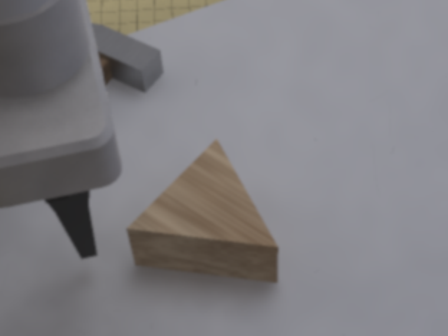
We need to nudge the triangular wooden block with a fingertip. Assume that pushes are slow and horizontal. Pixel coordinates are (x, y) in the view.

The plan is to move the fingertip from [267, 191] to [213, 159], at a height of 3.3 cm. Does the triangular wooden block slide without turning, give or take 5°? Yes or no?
No
